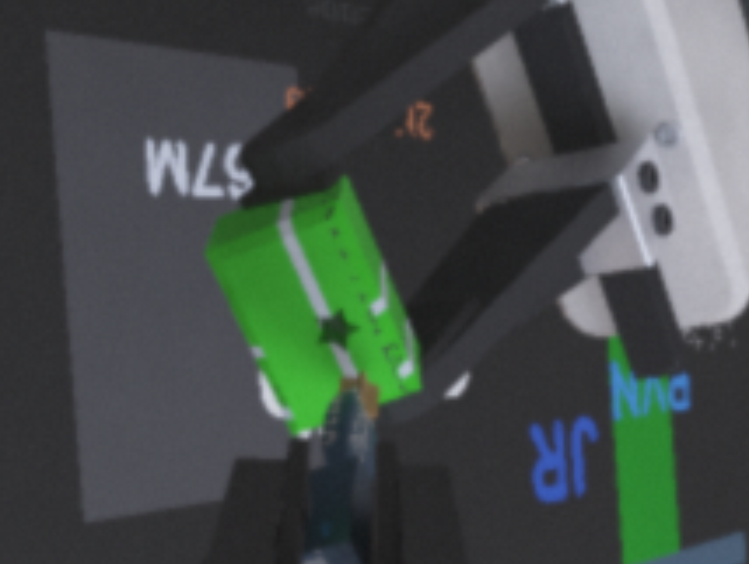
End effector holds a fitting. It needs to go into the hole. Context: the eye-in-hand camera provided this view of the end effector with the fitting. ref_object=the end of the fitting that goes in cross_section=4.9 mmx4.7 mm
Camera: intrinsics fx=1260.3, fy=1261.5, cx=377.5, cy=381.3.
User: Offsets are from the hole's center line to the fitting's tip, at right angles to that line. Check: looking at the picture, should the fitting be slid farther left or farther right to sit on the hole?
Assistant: Farther left
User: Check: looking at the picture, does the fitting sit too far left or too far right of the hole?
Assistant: Too far right
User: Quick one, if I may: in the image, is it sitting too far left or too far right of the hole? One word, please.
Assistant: right
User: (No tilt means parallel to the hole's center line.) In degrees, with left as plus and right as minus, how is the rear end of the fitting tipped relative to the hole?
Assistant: +2.6°
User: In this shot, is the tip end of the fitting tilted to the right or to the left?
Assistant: It's tilted to the right.
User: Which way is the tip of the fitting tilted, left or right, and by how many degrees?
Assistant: Right, 2.6 degrees
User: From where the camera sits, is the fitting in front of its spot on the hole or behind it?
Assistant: behind
